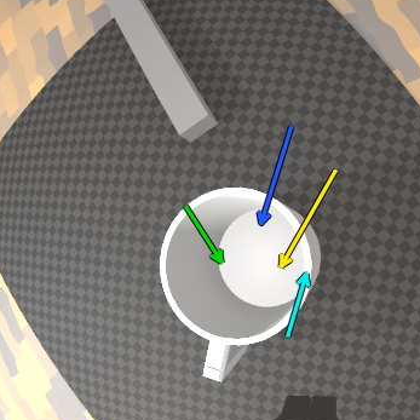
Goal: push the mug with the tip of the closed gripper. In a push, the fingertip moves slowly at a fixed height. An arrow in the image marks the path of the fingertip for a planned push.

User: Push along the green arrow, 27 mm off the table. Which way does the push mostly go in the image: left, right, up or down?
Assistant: down

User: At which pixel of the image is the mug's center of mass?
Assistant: (252, 269)

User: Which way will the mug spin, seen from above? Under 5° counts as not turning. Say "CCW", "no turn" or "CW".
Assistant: CCW
